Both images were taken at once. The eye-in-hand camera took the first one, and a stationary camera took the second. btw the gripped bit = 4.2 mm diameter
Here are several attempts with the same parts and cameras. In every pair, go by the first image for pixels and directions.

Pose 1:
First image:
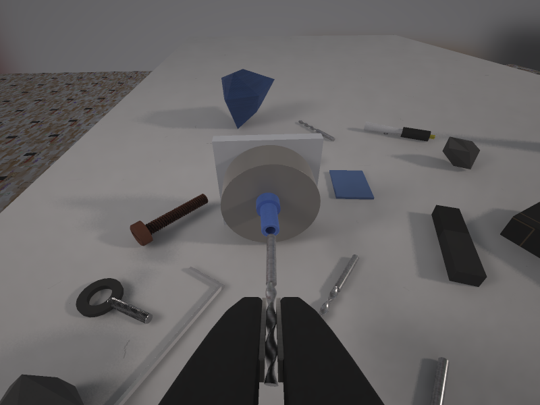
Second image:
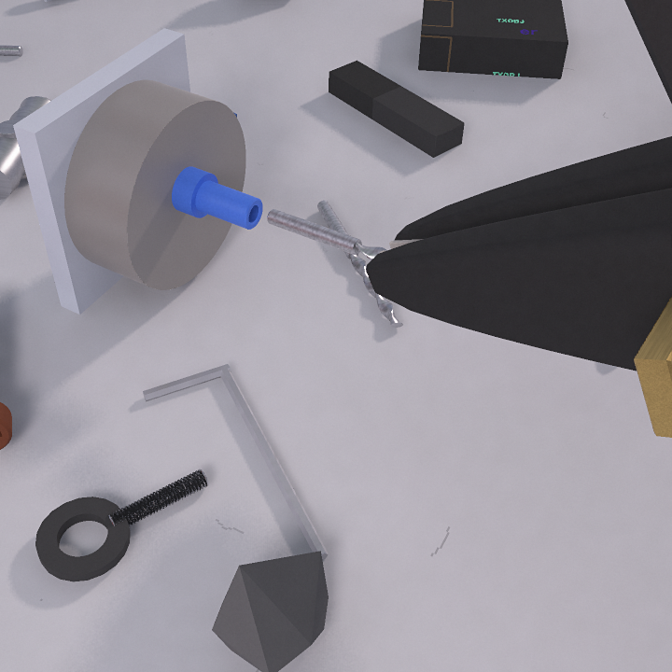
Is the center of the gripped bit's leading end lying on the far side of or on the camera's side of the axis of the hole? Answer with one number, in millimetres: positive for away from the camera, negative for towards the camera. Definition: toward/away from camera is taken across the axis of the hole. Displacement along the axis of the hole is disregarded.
-1.6

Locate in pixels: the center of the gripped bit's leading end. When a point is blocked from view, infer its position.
(271, 236)

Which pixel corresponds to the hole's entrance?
(270, 231)

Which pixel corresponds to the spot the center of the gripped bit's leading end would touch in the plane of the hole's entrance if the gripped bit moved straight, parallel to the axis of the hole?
(270, 228)

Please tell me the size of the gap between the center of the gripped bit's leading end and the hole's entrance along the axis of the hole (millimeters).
5.4 mm

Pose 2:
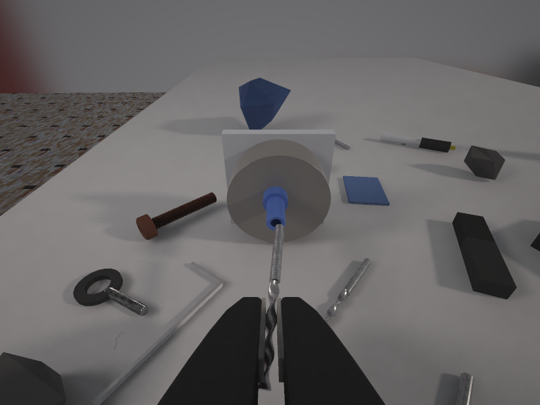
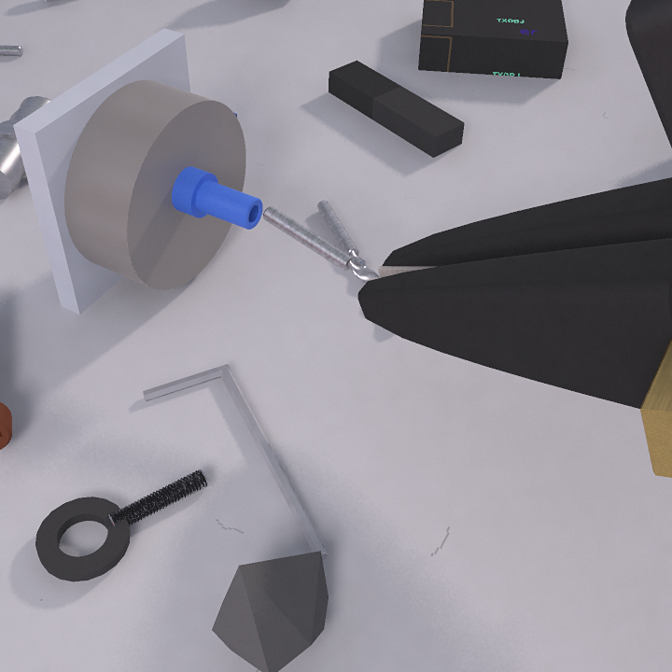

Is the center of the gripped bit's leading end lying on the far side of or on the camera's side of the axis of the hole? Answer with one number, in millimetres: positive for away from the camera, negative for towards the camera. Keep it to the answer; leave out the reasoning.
-0.8

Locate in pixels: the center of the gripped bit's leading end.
(279, 226)

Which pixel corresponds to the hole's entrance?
(276, 223)

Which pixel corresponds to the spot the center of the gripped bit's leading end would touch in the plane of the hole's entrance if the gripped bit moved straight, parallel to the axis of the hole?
(279, 222)

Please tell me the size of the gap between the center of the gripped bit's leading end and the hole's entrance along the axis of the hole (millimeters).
2.9 mm

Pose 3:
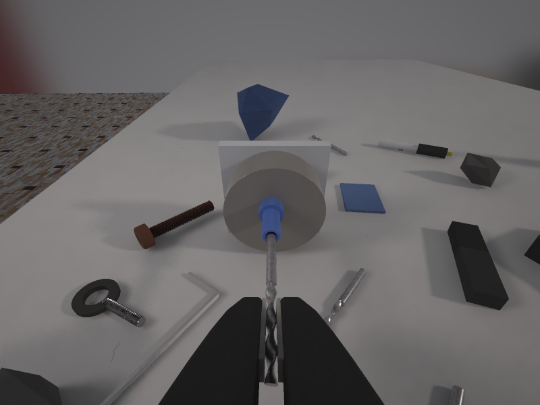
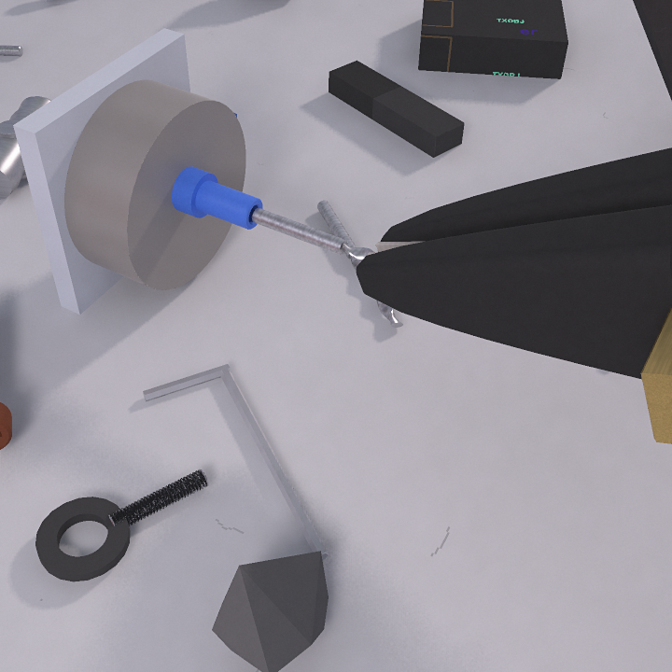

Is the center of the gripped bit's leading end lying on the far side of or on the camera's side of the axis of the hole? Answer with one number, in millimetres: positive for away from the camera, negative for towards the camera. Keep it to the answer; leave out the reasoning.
0.0

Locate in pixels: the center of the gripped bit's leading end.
(271, 236)

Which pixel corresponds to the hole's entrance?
(271, 236)

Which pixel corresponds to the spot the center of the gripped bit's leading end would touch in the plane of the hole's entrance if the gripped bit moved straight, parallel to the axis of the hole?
(271, 236)

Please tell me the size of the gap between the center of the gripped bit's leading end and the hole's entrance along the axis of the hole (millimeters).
0.2 mm

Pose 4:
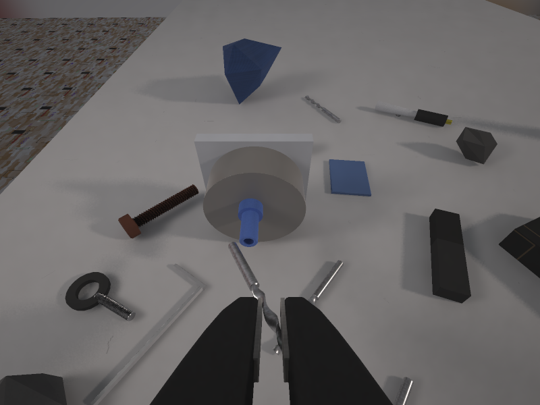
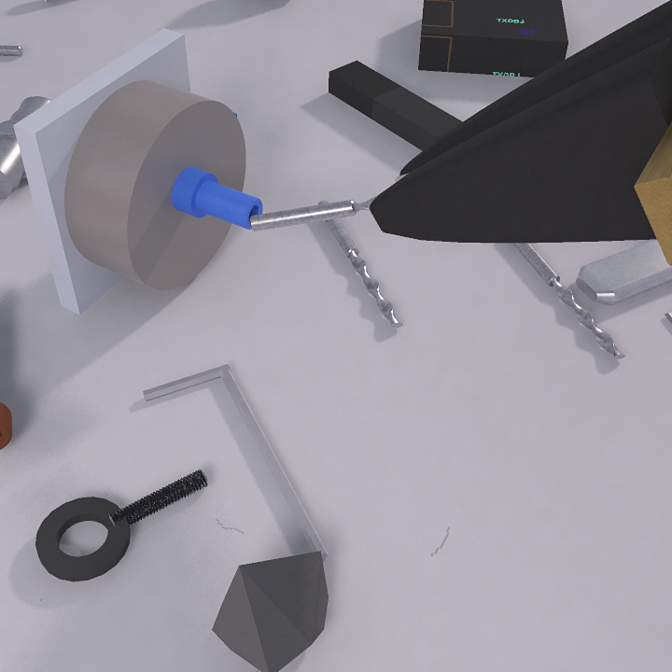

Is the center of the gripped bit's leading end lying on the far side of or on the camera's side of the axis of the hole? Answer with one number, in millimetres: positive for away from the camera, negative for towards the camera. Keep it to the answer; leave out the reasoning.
-2.1

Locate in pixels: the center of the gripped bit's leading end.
(232, 245)

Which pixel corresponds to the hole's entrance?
(248, 242)

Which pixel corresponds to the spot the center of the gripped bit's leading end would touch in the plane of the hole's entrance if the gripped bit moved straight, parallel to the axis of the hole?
(232, 238)

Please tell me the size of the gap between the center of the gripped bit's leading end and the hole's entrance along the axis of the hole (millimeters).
4.0 mm

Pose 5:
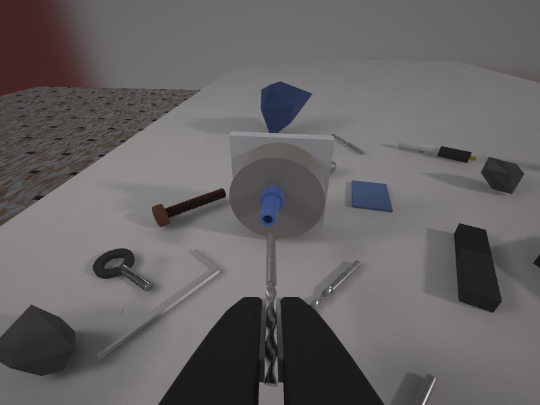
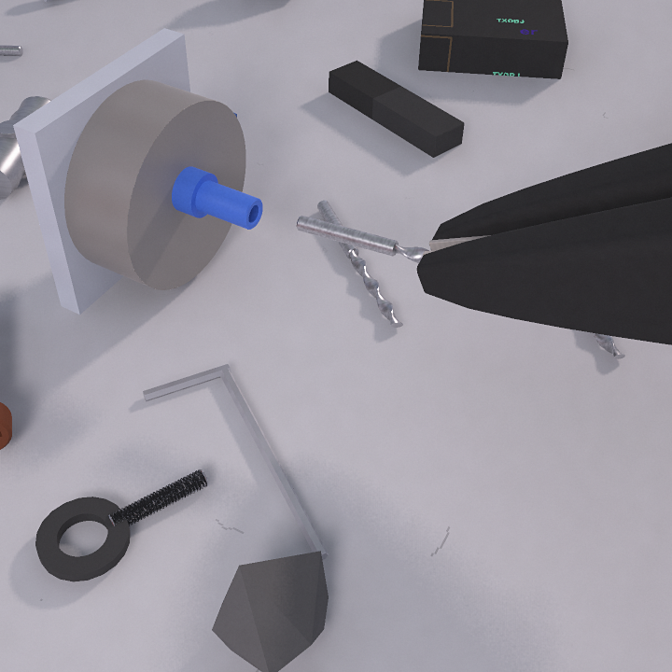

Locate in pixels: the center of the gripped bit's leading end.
(271, 236)

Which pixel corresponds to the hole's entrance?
(267, 220)

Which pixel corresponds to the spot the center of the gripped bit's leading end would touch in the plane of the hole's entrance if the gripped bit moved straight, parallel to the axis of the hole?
(274, 220)

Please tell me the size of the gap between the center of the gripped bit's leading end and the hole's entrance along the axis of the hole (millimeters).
12.2 mm

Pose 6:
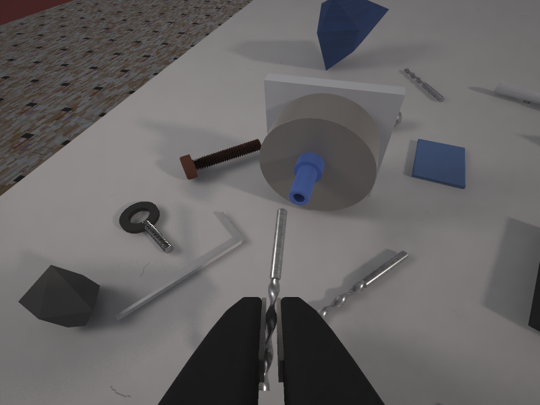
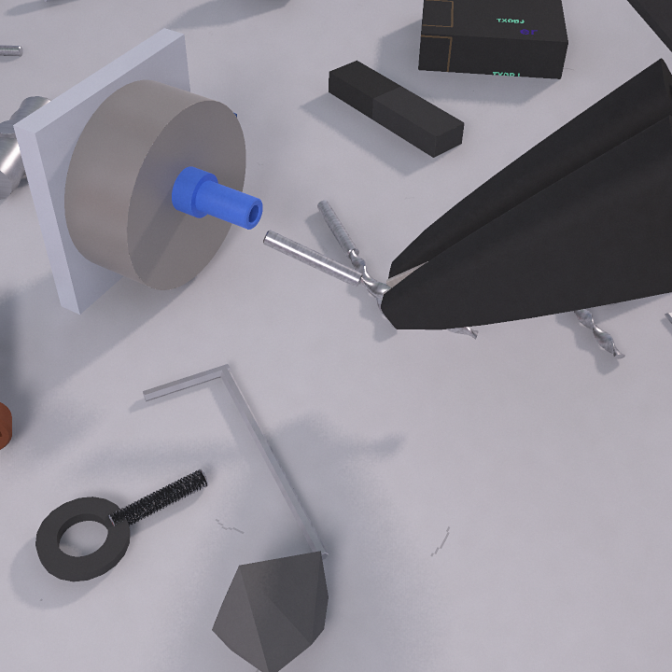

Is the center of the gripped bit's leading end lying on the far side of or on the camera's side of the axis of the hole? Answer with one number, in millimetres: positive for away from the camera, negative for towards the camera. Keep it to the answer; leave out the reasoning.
+2.5

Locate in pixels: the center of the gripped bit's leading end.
(282, 210)

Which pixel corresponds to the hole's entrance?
(298, 198)

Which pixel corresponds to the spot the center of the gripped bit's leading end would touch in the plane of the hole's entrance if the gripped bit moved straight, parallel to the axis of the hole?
(286, 198)

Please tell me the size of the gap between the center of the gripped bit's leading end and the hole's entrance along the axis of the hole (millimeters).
6.8 mm
